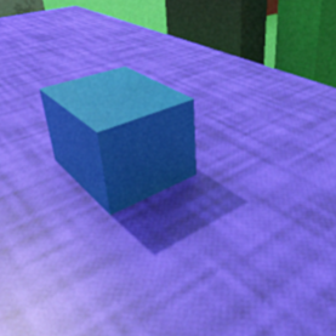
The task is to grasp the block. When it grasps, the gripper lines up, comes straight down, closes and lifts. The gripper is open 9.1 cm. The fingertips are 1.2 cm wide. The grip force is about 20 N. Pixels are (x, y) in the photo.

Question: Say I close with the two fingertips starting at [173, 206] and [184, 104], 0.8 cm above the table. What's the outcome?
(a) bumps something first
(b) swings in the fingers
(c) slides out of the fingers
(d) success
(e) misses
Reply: c
